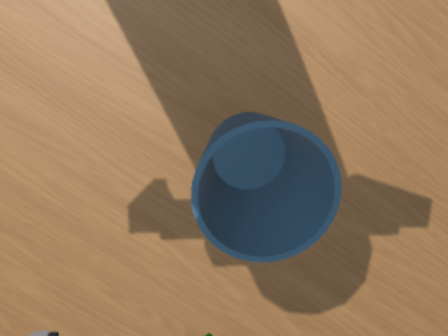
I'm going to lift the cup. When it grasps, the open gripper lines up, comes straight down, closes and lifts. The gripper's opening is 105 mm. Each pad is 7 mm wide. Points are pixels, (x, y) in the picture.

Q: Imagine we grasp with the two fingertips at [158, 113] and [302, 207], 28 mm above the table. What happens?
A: It's held firmly, and lifts cleanly.
